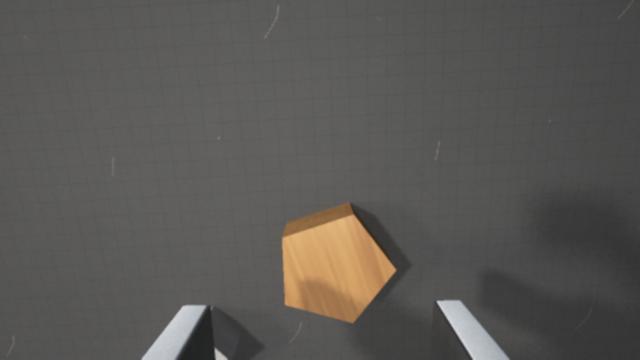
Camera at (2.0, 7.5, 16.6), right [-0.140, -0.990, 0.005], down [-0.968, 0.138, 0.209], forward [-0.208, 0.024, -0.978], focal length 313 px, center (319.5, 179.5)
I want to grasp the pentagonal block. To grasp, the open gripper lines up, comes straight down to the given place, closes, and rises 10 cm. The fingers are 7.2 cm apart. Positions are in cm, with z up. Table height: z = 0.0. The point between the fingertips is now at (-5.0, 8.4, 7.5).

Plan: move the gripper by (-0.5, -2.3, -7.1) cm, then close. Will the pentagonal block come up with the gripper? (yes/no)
no

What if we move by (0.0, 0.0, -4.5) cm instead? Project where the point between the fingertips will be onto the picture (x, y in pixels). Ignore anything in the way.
(321, 265)

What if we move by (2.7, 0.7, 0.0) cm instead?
(289, 259)
